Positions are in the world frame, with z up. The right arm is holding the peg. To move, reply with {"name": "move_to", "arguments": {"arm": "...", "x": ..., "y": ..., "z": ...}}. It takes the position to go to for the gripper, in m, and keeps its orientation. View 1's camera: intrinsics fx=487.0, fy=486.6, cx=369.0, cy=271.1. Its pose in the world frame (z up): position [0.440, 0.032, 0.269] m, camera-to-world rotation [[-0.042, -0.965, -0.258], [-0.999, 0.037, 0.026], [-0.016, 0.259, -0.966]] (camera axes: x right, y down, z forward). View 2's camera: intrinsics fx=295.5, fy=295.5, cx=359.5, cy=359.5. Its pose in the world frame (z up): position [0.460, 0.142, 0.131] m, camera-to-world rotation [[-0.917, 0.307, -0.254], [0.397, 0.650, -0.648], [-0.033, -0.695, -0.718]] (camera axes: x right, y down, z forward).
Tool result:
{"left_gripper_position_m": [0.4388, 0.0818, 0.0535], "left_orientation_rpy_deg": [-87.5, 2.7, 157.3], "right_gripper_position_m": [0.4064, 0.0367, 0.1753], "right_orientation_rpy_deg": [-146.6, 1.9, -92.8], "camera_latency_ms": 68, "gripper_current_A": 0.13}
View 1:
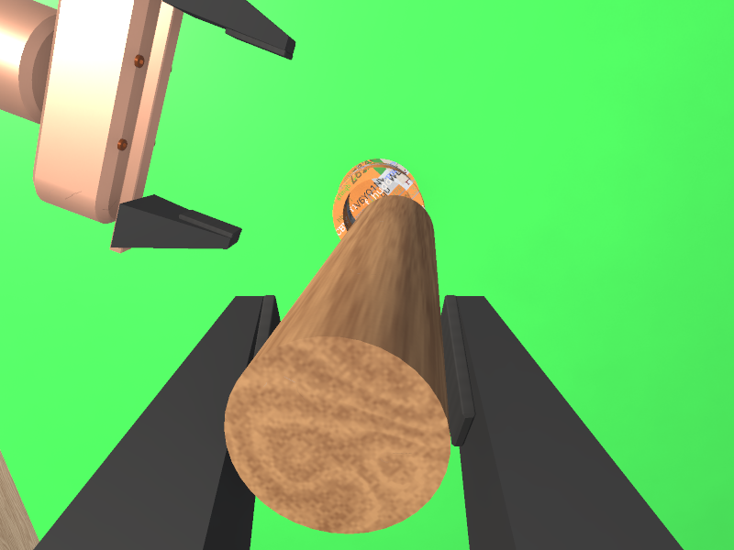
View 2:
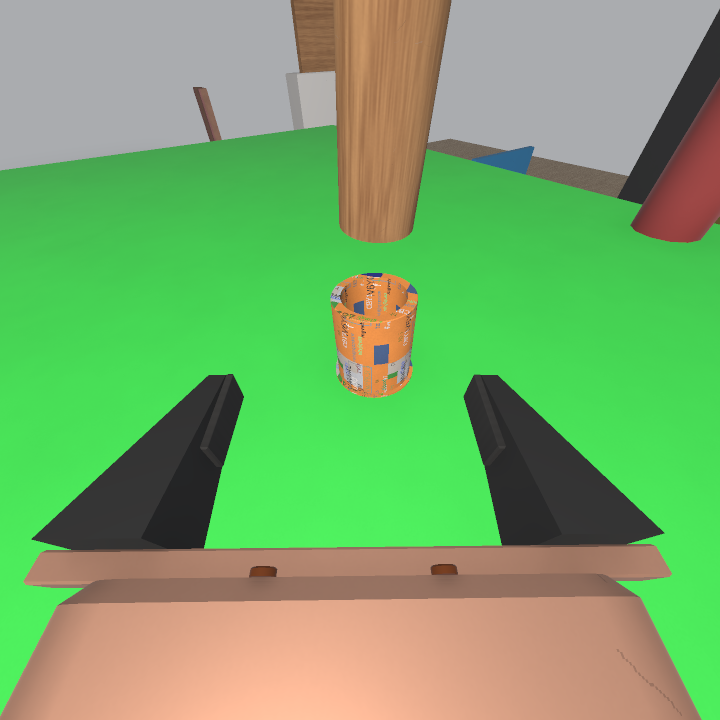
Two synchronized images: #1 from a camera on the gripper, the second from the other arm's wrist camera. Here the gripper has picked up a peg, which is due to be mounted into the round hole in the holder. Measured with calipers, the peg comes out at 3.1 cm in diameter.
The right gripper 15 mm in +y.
{"name": "move_to", "arguments": {"arm": "right", "x": 0.4064, "y": 0.0517, "z": 0.1753}}

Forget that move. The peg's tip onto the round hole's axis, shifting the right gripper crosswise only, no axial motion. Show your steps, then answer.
Now at [0.4064, 0.0367, 0.1753]
Move by [0.0037, 0.0058, 0.0000]
x: 0.4064 + 0.0037 = 0.4101
y: 0.0367 + 0.0058 = 0.0425
z: 0.1753 + 0.0000 = 0.1753
Final answer: {"name": "move_to", "arguments": {"arm": "right", "x": 0.4101, "y": 0.0425, "z": 0.1753}}
